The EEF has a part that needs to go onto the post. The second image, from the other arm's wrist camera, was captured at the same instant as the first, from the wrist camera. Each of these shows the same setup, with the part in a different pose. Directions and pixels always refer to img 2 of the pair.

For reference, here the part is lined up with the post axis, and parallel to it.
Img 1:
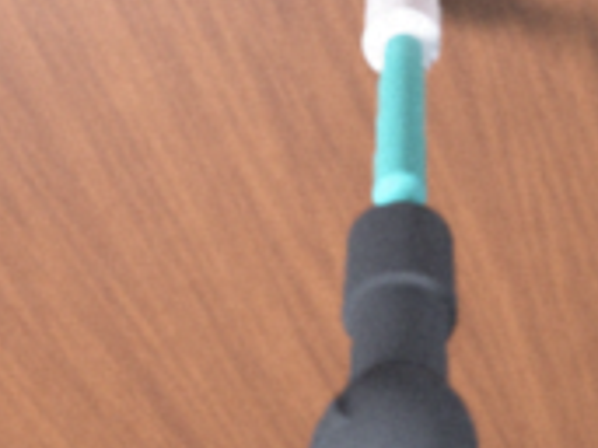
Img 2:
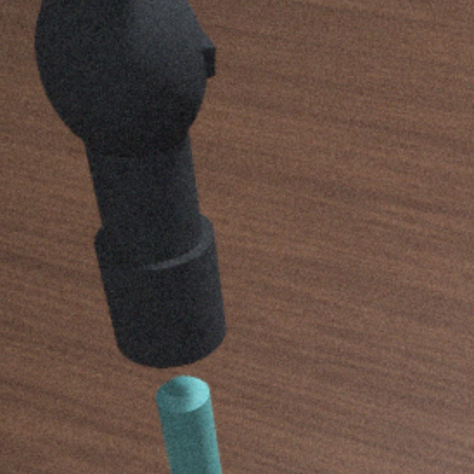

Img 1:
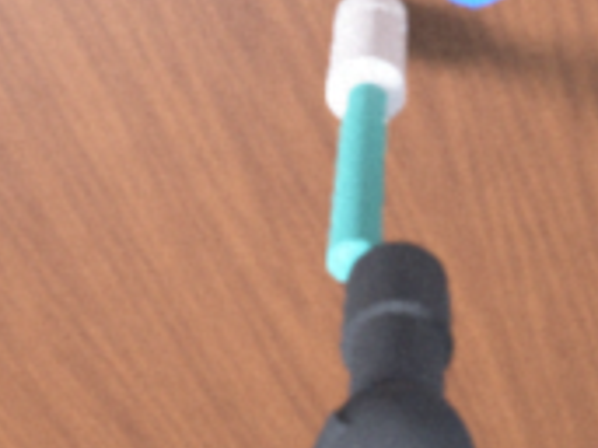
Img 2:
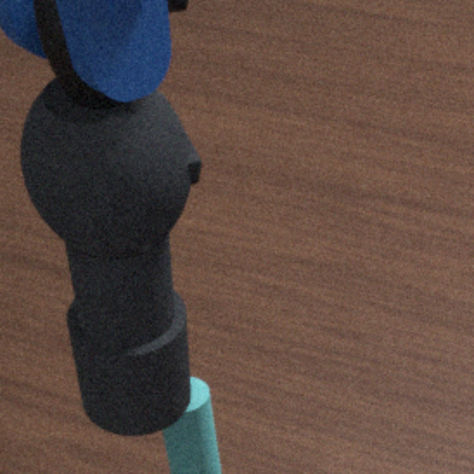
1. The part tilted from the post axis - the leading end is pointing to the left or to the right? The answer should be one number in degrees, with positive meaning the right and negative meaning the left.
-3.6

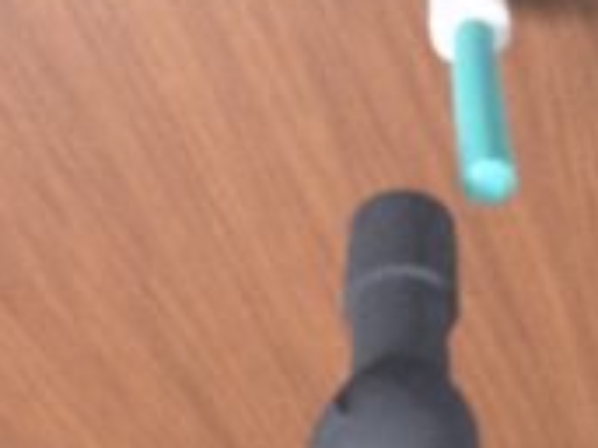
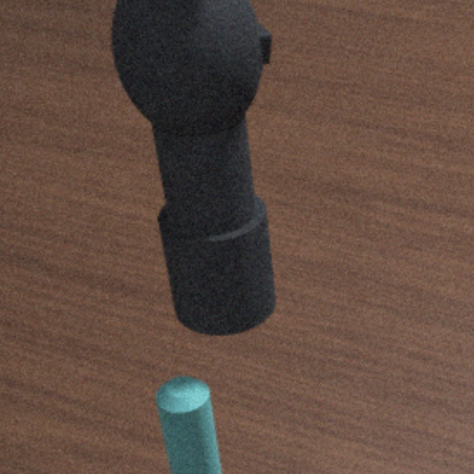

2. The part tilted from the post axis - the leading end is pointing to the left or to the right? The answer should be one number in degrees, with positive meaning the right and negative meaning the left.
+1.0
